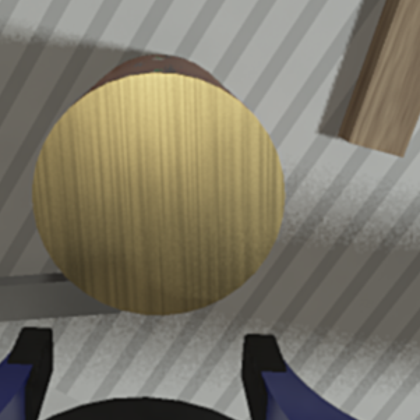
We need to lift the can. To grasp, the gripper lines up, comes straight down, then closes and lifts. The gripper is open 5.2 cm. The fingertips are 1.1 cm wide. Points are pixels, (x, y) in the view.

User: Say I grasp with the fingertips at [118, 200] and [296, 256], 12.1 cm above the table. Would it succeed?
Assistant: No
